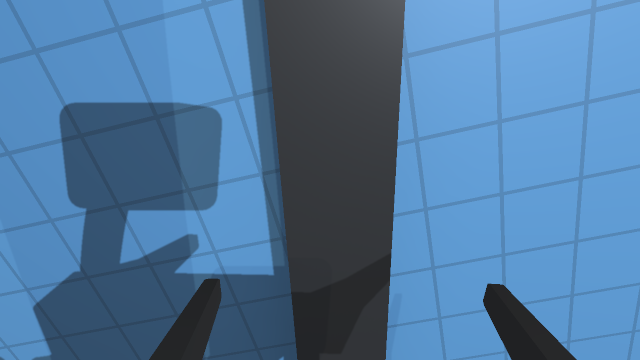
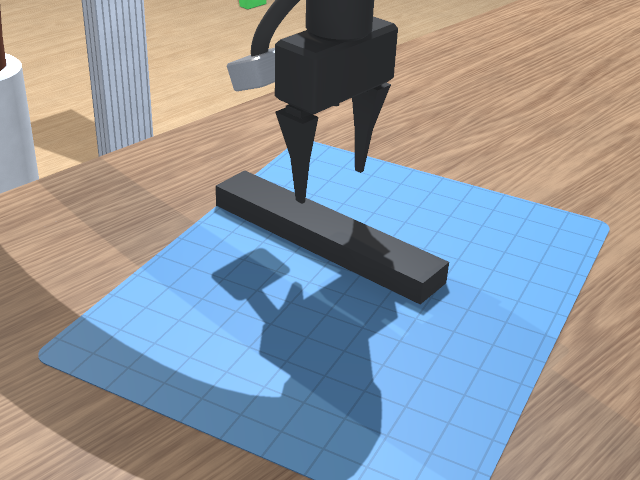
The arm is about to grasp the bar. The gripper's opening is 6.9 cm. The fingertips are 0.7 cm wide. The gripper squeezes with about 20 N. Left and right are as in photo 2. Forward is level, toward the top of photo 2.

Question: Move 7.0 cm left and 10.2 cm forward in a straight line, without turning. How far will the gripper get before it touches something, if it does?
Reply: All the way
